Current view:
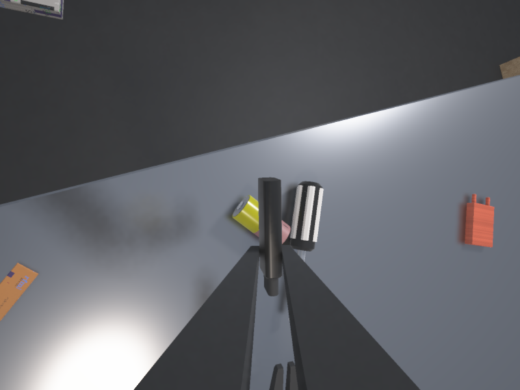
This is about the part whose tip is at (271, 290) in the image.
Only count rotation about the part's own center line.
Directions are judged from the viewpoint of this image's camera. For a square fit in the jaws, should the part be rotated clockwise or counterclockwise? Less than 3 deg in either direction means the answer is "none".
clockwise

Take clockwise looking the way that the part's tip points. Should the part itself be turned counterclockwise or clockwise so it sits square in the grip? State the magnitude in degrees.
clockwise, 14 deg
